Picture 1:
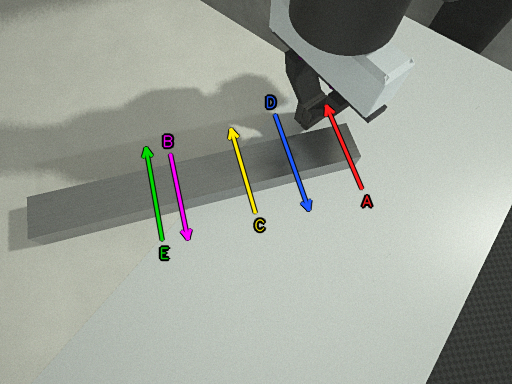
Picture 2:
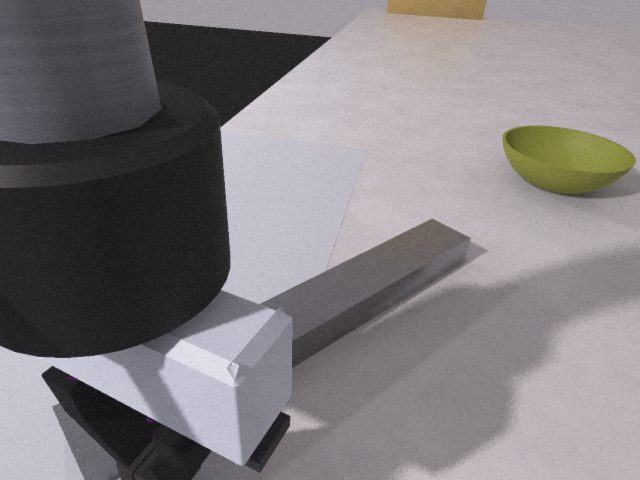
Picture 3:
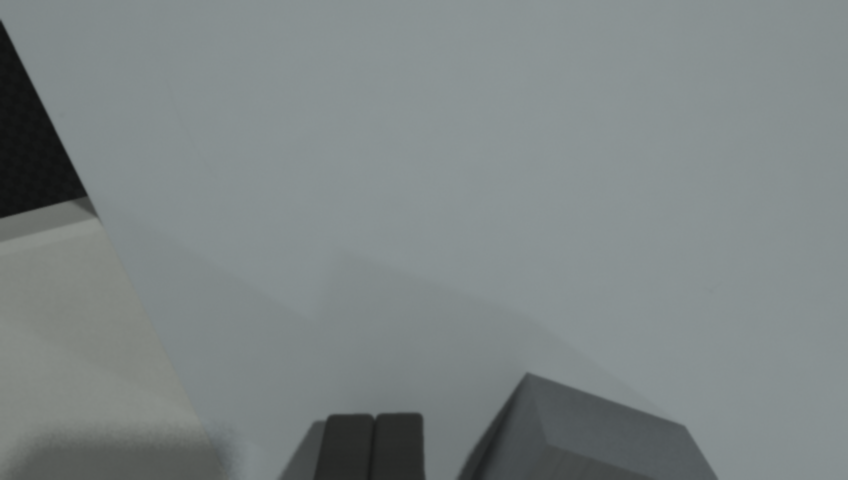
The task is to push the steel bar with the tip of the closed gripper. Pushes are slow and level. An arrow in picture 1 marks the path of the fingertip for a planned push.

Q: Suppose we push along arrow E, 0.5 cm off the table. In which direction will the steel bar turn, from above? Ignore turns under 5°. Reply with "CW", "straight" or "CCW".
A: CW
